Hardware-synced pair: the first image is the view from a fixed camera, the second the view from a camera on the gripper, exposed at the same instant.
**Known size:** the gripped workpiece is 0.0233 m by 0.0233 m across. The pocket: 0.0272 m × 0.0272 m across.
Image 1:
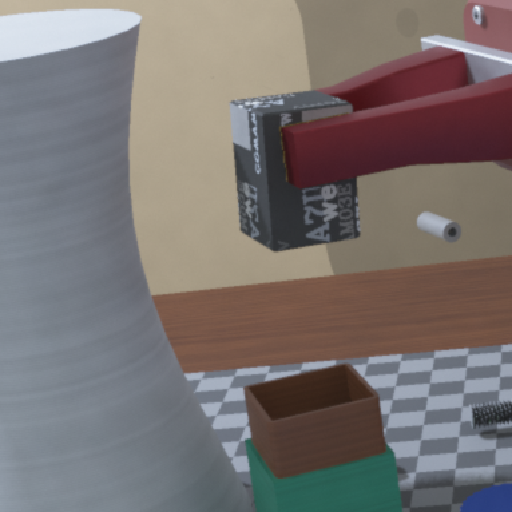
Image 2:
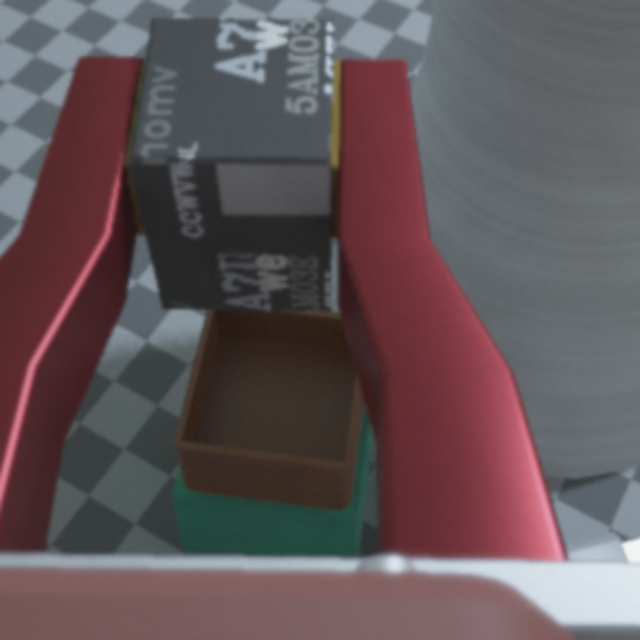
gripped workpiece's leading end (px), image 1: (299, 235)
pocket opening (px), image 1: (310, 391)
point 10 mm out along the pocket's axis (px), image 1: (304, 356)
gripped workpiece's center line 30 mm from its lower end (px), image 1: (291, 119)
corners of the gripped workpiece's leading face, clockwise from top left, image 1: (243, 233), (323, 220), (357, 238), (274, 252)
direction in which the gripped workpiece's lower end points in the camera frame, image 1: [0.04, 0.96, 0.27]
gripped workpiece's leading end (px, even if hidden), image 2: (252, 241)
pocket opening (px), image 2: (276, 378)
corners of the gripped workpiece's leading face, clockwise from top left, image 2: (183, 178), (329, 180), (327, 309), (167, 308)
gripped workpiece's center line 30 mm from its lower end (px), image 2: (238, 108)
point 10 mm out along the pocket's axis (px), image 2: (274, 347)
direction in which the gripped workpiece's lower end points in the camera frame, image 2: [0.00, 0.64, 0.77]
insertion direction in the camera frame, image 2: [0.00, 0.69, 0.72]
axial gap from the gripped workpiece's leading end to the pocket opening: 42.5 mm
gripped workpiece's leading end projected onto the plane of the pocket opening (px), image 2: (264, 393)
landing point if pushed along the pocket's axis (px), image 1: (322, 390)
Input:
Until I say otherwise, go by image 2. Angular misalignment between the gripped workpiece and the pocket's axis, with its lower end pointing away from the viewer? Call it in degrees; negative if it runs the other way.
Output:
4
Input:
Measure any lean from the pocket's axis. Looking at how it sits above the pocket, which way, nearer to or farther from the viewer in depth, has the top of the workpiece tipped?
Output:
Toward the viewer
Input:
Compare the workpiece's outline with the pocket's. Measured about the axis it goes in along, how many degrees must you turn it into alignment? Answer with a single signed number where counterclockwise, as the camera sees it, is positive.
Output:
-7 degrees
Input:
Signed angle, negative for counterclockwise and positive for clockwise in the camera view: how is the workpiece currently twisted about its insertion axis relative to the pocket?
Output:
-7°
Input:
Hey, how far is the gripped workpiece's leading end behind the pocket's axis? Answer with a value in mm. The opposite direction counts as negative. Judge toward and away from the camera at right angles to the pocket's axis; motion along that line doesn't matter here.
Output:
-2.6
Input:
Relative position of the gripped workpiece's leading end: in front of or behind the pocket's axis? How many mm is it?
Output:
in front, 2.6 mm
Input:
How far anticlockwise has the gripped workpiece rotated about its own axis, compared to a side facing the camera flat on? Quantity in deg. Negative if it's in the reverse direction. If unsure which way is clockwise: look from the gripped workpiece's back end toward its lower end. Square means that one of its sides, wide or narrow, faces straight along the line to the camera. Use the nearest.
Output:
-8
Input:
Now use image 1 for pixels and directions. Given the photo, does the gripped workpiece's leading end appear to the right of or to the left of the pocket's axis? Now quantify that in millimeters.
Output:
right, 3.3 mm
